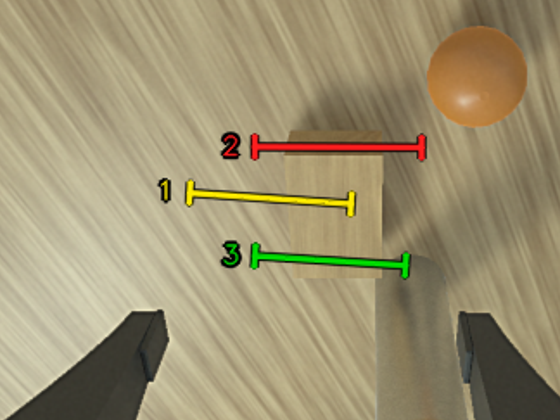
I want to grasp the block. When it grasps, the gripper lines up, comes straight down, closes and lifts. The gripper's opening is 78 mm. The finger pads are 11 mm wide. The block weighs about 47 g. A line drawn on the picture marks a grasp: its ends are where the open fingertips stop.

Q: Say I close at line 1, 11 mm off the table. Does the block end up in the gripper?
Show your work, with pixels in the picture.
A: Open fingertips: [189, 192] and [351, 203]
Way in: a finger hits the block at [352, 229].
Answer: No.
